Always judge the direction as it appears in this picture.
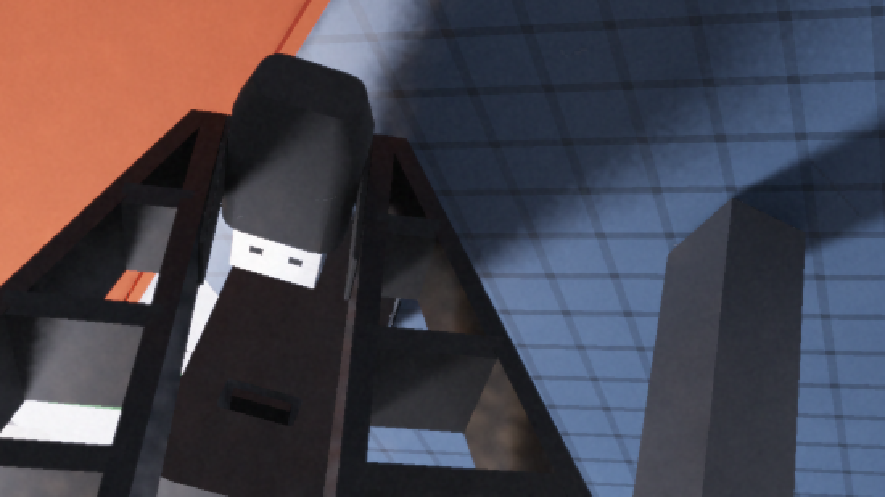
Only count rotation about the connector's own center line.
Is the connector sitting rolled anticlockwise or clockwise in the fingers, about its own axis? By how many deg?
Clockwise, 11°
